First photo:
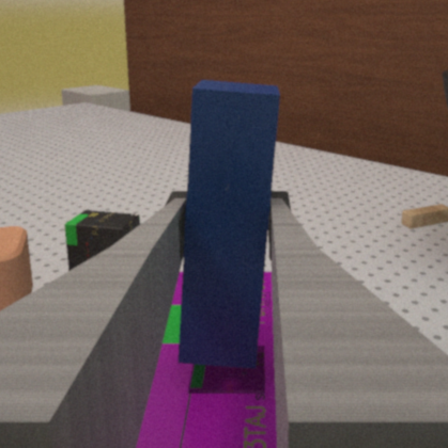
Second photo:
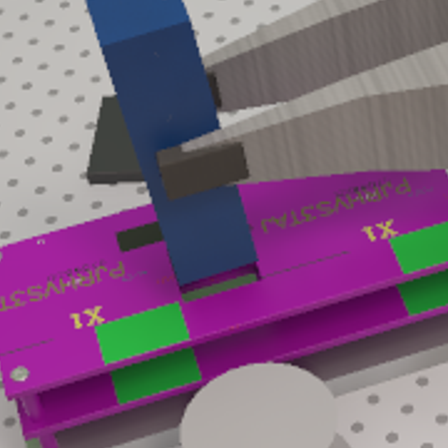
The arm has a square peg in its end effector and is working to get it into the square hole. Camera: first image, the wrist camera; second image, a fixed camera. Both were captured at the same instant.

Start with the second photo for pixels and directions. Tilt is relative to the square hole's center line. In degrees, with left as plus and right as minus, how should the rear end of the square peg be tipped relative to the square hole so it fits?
-1.7°

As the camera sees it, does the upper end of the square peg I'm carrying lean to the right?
No

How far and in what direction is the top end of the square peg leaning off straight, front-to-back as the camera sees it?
4.5° away from the camera

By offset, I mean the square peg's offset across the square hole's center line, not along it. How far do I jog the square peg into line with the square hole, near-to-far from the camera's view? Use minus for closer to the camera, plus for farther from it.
+2.8 mm
